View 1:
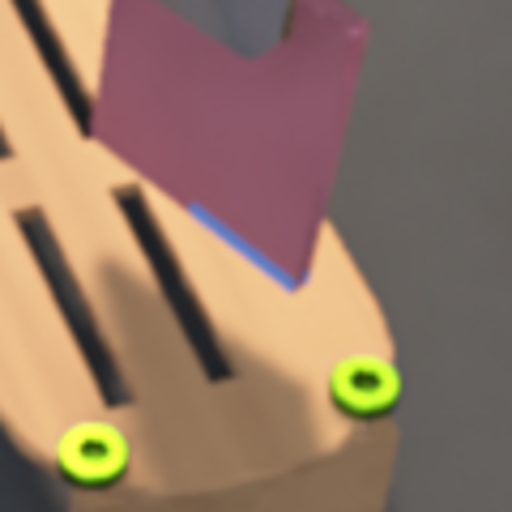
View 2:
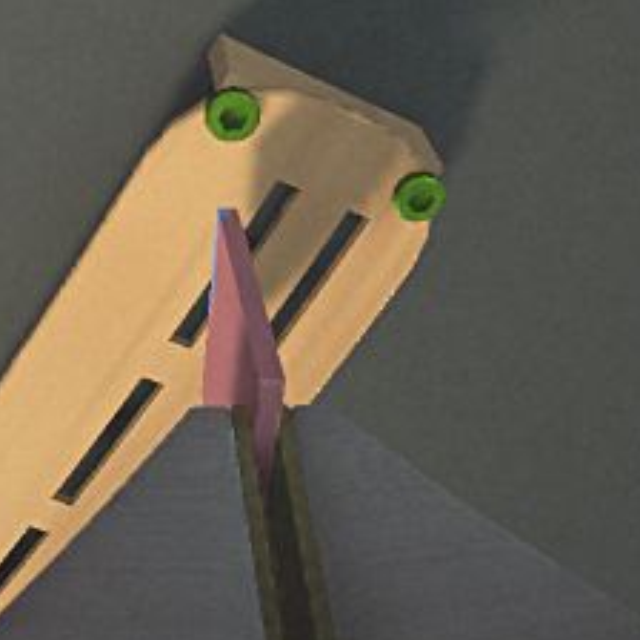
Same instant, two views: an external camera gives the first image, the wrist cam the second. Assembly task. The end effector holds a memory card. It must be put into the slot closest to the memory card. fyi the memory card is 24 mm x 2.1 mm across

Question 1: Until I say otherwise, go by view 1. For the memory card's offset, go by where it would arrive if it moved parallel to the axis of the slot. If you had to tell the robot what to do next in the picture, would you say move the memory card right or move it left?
I'd say move it left.

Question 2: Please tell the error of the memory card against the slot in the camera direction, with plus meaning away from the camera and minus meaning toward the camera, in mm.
+1.7 mm

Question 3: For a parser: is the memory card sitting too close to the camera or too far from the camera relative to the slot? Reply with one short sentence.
It is too far from the camera.

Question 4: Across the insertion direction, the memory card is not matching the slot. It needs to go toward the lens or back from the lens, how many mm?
Toward the lens, 1.7 mm.

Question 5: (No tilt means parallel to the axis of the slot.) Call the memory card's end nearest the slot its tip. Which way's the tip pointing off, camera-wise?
Away from the camera.

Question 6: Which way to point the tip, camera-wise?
Toward the camera.

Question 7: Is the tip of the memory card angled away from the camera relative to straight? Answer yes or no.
yes

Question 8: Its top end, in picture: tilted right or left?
right

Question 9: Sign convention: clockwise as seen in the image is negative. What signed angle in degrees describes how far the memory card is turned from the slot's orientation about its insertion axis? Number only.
25

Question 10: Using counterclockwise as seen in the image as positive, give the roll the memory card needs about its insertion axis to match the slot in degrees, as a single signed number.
-25

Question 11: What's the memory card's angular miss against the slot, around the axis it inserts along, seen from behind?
25 degrees counterclockwise
